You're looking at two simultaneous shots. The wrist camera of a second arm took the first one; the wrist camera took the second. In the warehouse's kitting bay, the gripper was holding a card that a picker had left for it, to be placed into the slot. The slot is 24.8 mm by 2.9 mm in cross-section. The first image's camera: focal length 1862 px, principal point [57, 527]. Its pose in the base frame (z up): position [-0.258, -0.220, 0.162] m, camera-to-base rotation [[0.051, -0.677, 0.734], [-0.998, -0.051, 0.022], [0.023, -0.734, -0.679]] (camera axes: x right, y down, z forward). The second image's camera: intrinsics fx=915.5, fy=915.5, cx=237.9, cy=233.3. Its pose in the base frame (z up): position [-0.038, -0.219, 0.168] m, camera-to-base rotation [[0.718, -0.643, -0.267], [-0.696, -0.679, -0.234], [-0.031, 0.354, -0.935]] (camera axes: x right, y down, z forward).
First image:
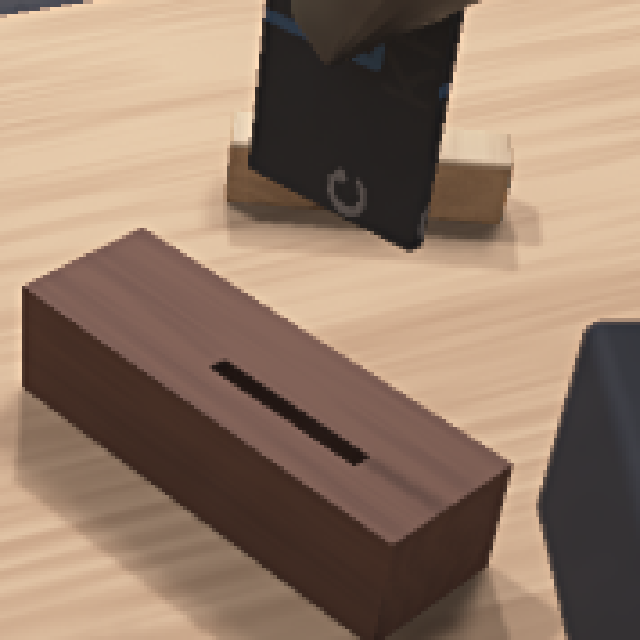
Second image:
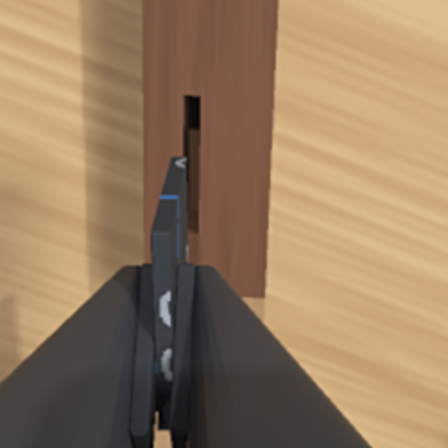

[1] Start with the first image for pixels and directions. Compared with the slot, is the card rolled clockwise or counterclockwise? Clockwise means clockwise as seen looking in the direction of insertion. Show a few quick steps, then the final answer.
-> Across its leading end, its midline runs from [253, 166] to [416, 251]
Matched to the slot, that would run from [255, 165] to [414, 252]
So it's rolled about 2° counterclockwise
=> Counterclockwise

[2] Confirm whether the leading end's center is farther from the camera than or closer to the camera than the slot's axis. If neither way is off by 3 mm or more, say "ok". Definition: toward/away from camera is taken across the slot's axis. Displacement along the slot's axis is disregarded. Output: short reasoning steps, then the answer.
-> The first image: leading end at [332, 207], slot at [287, 410]
The second image: leading end at [180, 238], slot at [191, 166]
Let g be the gap along the axis, d the offset away from the first image's camera, and s the offset to the right in the first image
s ≈ 1.9 mm
In the first image it looks 23.2 mm out along the axis: 0.78 g + 0.62 d = 23.2
In the second image it looks 10.3 mm out along the axis: 0.3 g - 0.76 d + 0.58 s = 10.3
Solving: g = 30.0 mm, d = -0.3 mm
=> ok

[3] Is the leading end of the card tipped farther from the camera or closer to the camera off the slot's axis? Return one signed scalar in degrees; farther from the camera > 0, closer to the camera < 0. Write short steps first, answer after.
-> Leading end at [332, 207]
10 mm back along its center line: [343, 127]
If it were straight, that would be at [343, 128]
The difference has a component of 1.9 px farther from the camera
At about 4.75 px/mm, that's 1.9 / 4.75 = 0.4 mm
Its tail end leans asin(0.4 / 10) = 2° that way, so its leading end points closer to the camera
=> -2
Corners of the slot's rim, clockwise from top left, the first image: [208, 367], [224, 358], [370, 456], [354, 466]
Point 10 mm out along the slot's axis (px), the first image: [296, 345]
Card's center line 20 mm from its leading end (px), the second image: [170, 293]
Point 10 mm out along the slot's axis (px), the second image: [186, 184]
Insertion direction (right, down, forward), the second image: [0.03, -0.35, 0.93]
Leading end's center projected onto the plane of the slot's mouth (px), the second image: [196, 176]
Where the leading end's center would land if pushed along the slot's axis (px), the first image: [302, 415]

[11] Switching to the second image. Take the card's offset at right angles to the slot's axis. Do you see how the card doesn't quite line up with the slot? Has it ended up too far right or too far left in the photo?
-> It's ended up too far right.

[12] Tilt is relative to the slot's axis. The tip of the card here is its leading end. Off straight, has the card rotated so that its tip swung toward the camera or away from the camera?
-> Away from the camera
